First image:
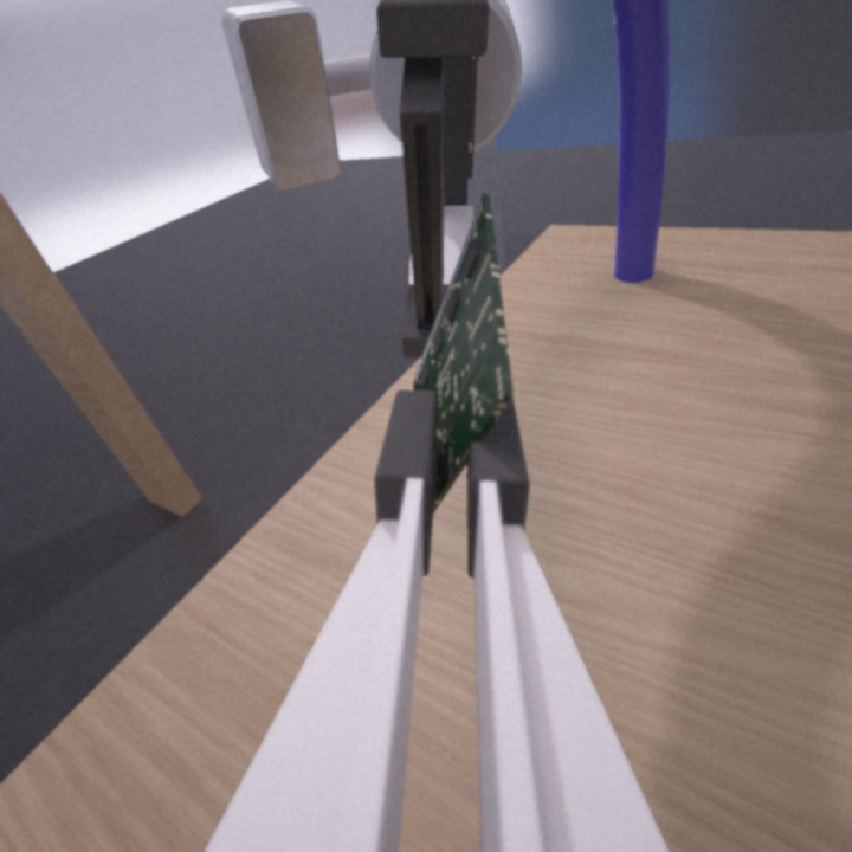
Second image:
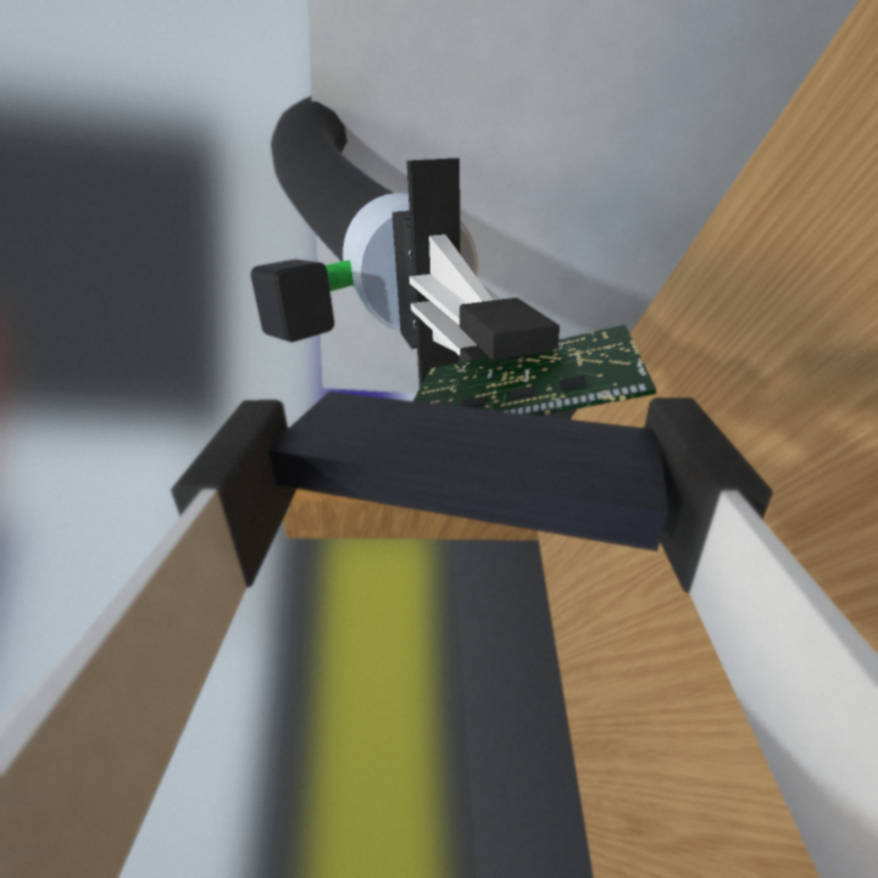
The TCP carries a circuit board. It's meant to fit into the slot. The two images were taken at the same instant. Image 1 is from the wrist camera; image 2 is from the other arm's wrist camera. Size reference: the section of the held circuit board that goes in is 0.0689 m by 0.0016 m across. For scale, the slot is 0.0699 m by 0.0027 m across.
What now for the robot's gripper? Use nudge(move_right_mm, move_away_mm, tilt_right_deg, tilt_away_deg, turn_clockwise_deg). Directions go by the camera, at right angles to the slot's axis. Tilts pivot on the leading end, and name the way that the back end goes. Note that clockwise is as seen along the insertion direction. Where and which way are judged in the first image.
nudge(-5.6, -5.7, -2, 7, -16)
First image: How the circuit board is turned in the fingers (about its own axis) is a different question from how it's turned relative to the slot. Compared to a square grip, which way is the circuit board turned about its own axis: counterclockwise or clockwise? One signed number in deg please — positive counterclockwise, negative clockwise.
-16
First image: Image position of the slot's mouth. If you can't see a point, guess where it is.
(426, 248)
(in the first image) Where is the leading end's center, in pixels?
(443, 305)
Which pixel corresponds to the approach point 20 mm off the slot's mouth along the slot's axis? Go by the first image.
(423, 305)
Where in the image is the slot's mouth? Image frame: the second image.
(479, 425)
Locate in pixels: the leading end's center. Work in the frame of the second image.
(514, 418)
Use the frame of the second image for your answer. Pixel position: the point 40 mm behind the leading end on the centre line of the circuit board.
(521, 364)
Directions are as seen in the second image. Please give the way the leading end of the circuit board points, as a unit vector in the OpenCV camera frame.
[-0.18, 0.47, -0.86]
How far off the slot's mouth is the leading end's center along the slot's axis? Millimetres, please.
15.2 mm
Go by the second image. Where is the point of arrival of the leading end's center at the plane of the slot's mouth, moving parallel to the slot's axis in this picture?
(503, 448)
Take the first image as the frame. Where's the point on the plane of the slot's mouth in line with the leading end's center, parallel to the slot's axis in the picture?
(444, 264)
